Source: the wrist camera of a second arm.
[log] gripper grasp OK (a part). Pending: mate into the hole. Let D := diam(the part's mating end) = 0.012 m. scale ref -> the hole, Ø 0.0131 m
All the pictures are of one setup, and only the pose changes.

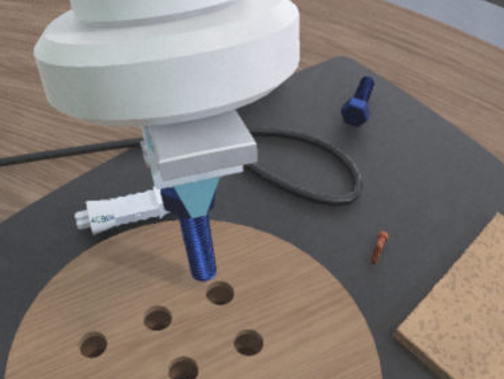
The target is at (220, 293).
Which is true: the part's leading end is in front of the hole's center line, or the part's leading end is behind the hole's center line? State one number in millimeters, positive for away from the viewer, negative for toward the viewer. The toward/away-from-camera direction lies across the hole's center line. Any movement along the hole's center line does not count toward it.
5

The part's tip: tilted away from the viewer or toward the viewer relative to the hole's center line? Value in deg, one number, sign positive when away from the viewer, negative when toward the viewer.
-3

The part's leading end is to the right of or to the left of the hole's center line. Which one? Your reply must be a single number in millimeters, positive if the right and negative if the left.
-7

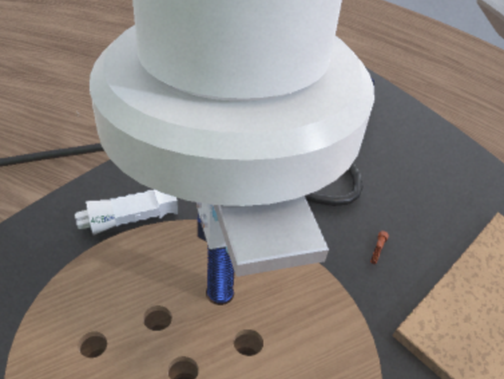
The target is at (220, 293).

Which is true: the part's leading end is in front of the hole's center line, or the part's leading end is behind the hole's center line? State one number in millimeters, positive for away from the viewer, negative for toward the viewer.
0

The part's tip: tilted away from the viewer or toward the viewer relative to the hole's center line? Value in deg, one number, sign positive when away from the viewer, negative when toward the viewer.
0

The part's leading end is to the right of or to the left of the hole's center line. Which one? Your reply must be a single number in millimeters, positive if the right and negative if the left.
0

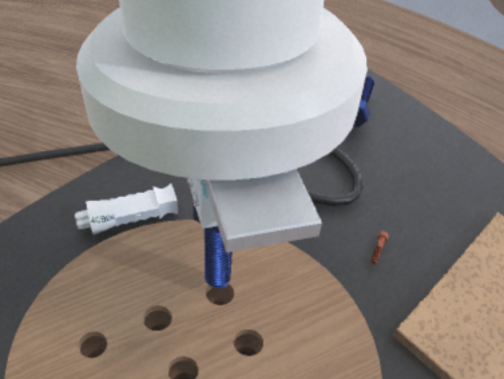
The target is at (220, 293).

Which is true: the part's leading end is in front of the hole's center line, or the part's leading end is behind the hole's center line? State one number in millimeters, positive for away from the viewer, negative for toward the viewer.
3

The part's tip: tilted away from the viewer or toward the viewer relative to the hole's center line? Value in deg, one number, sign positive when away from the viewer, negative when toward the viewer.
0

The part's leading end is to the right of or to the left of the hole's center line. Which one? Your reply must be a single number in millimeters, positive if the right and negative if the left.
-1

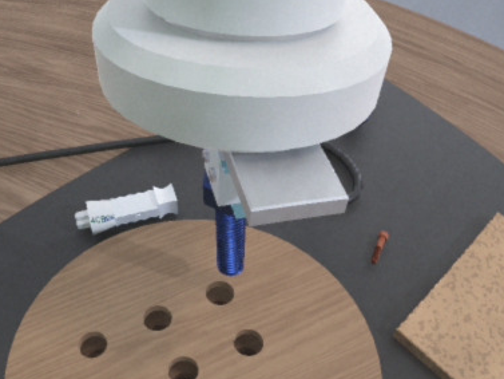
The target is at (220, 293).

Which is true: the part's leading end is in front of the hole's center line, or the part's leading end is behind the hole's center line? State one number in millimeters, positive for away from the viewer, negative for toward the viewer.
4

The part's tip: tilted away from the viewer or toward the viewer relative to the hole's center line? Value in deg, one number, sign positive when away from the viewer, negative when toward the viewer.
1

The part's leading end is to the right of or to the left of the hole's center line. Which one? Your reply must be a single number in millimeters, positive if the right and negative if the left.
4

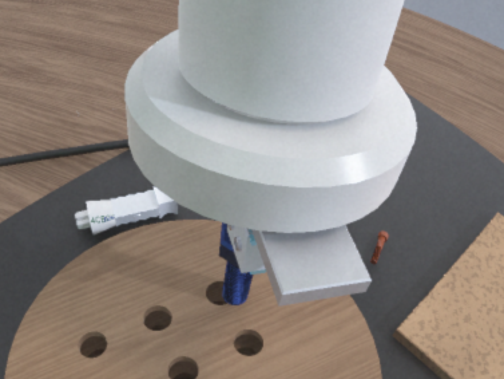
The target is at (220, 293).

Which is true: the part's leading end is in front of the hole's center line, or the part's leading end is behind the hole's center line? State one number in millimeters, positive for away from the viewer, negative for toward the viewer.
-1

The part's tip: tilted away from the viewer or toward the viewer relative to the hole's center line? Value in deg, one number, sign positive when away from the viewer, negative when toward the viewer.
9

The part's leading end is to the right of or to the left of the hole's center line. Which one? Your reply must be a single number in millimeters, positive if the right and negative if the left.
7

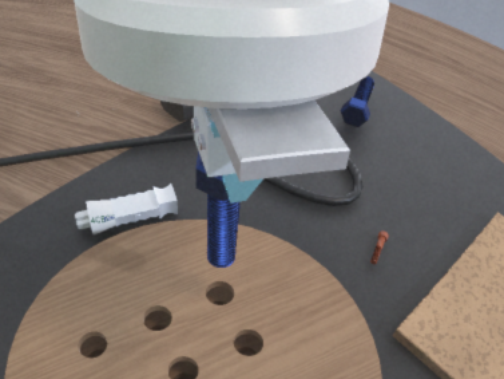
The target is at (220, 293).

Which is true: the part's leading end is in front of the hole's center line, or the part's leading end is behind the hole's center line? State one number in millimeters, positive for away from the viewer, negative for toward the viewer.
0

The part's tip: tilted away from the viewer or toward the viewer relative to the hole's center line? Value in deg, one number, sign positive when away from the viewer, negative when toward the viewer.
0

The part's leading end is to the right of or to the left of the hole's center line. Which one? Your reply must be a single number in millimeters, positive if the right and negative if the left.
0

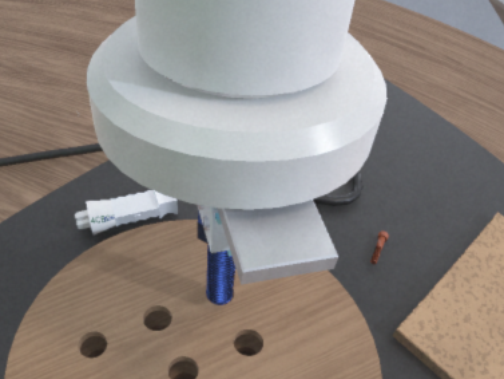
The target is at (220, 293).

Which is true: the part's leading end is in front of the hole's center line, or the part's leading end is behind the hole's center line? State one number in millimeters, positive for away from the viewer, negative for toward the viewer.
-4

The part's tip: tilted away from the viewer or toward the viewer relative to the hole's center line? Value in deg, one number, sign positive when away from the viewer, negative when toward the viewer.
1

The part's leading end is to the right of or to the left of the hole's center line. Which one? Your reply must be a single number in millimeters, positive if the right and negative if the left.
0

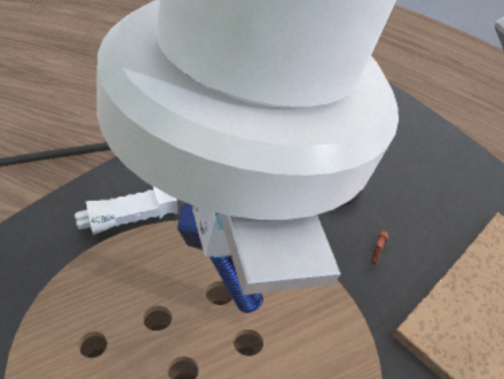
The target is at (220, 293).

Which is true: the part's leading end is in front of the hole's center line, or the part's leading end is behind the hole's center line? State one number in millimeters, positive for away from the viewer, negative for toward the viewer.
-11

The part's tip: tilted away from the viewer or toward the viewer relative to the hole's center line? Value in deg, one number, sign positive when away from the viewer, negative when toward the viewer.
-4

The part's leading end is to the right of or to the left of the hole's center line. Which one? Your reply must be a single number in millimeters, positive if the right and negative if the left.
14
